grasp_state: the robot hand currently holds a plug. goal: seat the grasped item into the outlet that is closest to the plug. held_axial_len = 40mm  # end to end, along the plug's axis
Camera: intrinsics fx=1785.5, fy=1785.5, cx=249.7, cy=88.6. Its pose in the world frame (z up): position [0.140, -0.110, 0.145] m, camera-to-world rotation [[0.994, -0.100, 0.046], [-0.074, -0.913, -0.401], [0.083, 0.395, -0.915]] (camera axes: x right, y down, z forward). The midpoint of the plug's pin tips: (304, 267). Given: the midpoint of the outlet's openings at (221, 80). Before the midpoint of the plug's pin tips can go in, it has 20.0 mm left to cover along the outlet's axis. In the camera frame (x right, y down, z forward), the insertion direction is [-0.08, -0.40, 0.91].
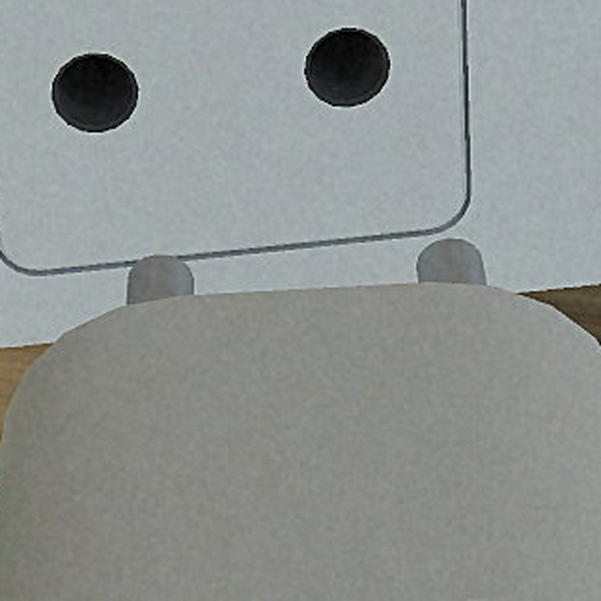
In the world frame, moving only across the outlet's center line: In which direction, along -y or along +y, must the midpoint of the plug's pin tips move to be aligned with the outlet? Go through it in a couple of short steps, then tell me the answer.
Move right ≈ -3.1 mm, along [0.99, 0.11, 0.00]
Move to the far side ≈ -5.7 mm, along [0.11, -0.99, 0.00]
y: -3.1 × 0.11 + -5.7 × -0.99 = 5.3 mm
=> +y

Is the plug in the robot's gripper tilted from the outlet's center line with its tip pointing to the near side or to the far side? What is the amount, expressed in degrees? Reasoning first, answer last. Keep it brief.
Tip at (304, 267)
20 mm back along its center line: (317, 489)
If it were straight, that would be at (344, 442)
The difference has a component of 44.0 px to the far side
At about 14.74 px/mm, that's 44.0 / 14.74 = 3.0 mm
Its tail end leans asin(3.0 / 20) = 9° that way, so its tip points to the near side
=> 9° to the near side

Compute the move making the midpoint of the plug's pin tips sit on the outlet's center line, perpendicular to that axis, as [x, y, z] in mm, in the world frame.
[-3.7, 5.4, 0.0]

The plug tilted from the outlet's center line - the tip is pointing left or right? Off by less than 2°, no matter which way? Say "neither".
Right

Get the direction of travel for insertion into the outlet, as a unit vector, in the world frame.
[0.00, 0.00, -1.00]

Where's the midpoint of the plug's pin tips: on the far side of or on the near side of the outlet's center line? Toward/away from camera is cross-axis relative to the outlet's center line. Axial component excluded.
Far side

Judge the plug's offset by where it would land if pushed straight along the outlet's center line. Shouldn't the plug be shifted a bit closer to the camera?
Yes

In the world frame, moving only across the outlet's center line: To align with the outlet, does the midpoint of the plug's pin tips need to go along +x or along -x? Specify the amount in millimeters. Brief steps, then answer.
Move right ≈ -3.1 mm, along [0.99, 0.11, 0.00]
Move to the far side ≈ -5.7 mm, along [0.11, -0.99, 0.00]
x: -3.1 × 0.99 + -5.7 × 0.11 = -3.7 mm
=> 3.7 mm -x

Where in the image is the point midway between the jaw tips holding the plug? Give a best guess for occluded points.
(317, 497)

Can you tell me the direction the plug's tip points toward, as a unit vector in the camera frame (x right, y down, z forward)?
[-0.01, -0.54, 0.84]

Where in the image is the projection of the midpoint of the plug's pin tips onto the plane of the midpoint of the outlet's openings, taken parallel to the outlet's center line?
(275, 140)

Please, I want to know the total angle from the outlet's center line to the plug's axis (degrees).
10
